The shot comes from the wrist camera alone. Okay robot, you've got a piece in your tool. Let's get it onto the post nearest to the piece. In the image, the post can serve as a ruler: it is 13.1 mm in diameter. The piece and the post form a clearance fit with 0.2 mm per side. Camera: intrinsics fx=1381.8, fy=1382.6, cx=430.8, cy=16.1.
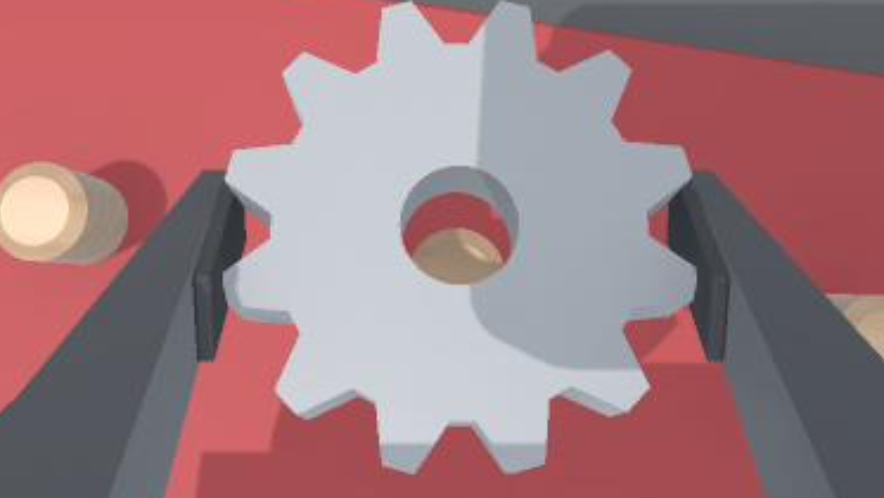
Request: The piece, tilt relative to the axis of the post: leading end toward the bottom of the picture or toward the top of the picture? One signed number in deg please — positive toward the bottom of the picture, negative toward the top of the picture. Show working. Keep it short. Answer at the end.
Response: Leading end at [456, 246]
10 mm back along its center line: [458, 232]
If it were straight, that would be at [457, 243]
The difference has a component of 10.9 px toward the top of the picture
At about 8.73 px/mm, that's 10.9 / 8.73 = 1.2 mm
Its back end leans asin(1.2 / 10) = 7° that way, so its leading end points toward the bottom of the picture
Answer: 7

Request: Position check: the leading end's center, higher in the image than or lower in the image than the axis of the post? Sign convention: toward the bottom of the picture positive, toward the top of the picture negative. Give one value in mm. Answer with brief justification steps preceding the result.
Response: Leading end at [456, 246], post at [456, 278]
Gap along the axis ≈ 12.3 mm
Pushed straight on, it lands at [454, 248]
Its miss has a component of 29.5 px toward the top of the picture
Scale that way ≈ 7.73 px/mm
Offset = 29.5 / 7.73 = 3.8 mm
Answer: -3.8

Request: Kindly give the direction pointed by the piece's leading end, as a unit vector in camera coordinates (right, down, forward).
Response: [-0.01, 0.31, 0.95]
